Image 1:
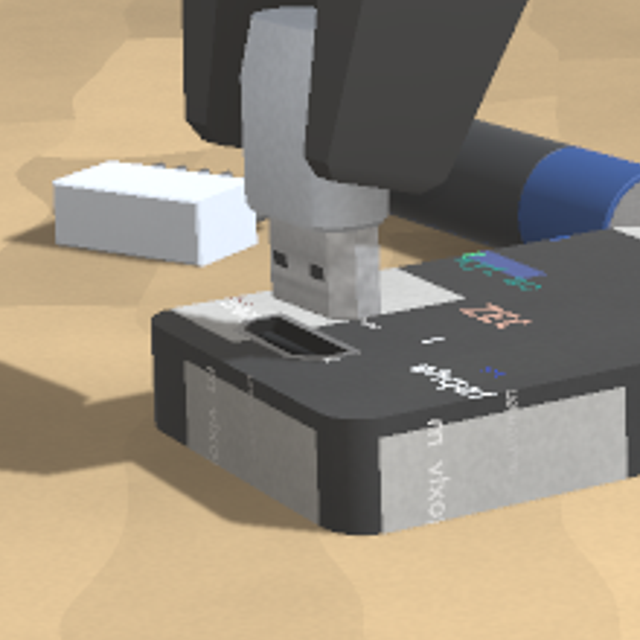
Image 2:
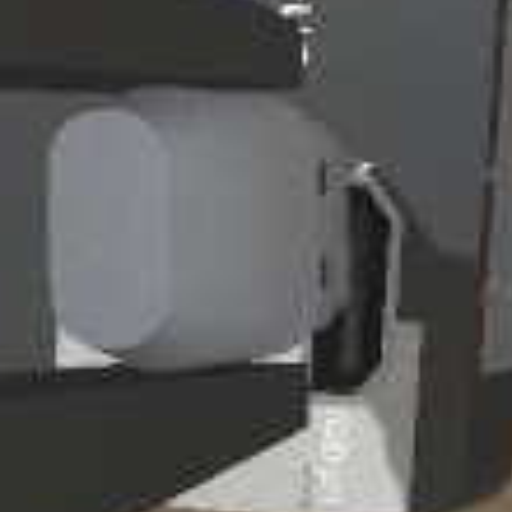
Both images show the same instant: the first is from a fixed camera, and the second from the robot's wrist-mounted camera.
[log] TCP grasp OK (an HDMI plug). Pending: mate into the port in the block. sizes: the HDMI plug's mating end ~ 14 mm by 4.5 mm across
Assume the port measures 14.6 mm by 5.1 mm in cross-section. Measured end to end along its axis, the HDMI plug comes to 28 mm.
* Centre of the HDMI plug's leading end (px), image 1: [319, 304]
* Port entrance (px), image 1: [290, 338]
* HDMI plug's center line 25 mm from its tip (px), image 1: [310, 49]
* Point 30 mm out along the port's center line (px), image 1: [279, 35]
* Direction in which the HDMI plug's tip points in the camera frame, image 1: [0.04, 0.99, 0.16]
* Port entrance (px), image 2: [350, 290]
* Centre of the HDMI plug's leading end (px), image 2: [317, 225]
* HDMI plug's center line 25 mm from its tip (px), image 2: [134, 228]
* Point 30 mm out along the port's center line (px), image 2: [137, 308]
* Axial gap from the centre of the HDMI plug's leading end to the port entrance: 4.2 mm
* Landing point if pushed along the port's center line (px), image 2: [342, 224]
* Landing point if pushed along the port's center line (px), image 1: [321, 347]
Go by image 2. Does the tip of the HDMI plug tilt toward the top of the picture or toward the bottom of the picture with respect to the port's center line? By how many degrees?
0°
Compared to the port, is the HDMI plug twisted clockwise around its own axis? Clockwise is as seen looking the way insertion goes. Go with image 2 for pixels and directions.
No
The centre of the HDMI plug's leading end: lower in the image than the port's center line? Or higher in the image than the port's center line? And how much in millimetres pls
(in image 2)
Higher, 4.6 mm
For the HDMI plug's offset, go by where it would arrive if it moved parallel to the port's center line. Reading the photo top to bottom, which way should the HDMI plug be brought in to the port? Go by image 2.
Toward the bottom
